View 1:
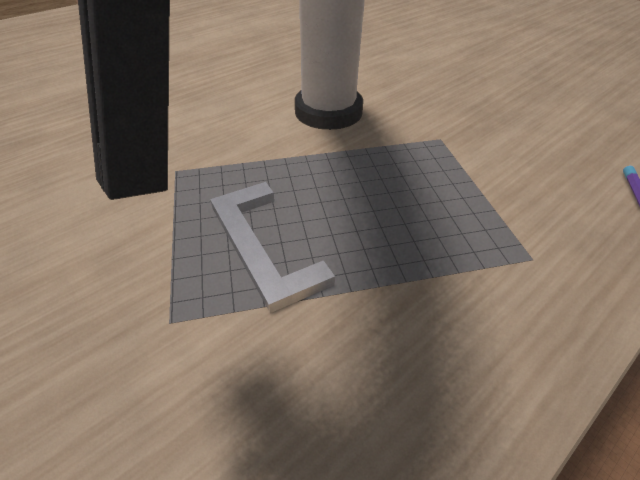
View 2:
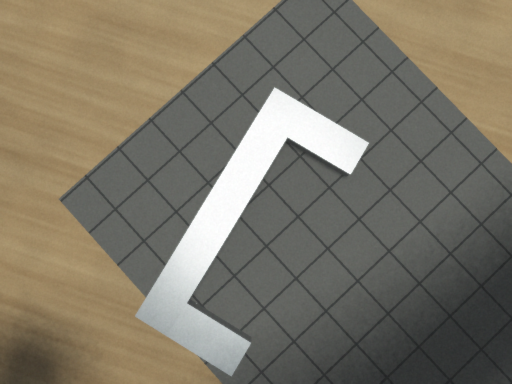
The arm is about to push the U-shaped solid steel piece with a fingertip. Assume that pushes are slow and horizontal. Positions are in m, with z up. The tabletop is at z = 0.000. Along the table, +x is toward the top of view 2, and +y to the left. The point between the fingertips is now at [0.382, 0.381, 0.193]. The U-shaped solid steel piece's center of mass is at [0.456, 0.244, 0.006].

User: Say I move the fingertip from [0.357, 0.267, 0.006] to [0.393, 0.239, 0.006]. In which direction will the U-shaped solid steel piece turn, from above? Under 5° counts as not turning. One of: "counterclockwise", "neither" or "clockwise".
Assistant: counterclockwise
